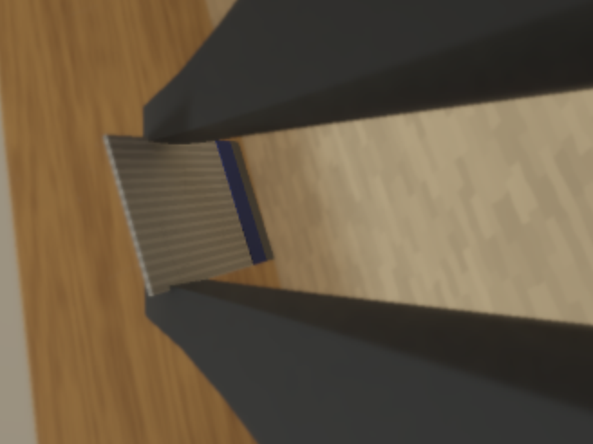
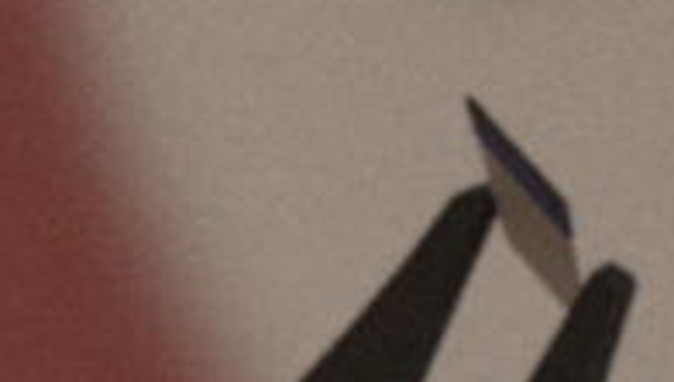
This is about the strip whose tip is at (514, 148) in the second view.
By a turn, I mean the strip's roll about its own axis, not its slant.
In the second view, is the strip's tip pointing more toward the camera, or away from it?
Toward
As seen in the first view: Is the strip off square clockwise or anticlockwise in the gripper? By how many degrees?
16° anticlockwise
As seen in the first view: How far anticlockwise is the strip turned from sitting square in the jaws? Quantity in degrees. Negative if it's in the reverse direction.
16
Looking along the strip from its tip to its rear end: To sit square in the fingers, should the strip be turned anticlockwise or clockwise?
Anticlockwise
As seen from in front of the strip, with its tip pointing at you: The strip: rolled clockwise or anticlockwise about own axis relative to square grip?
Clockwise
